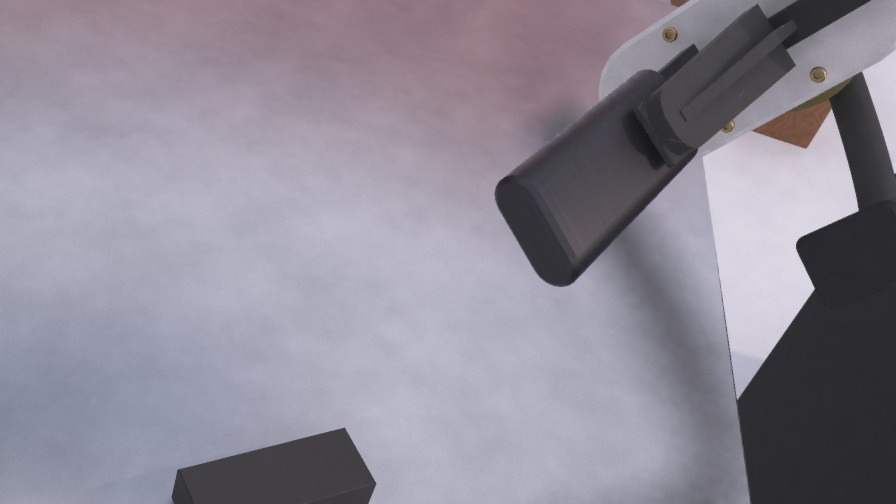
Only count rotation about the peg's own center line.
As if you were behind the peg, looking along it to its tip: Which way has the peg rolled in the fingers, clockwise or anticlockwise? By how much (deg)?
Anticlockwise, 5°

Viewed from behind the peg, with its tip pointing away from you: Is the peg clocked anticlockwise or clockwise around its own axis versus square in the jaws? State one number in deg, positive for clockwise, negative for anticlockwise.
-5

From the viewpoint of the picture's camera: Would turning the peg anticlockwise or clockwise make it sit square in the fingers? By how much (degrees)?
Anticlockwise, 5°
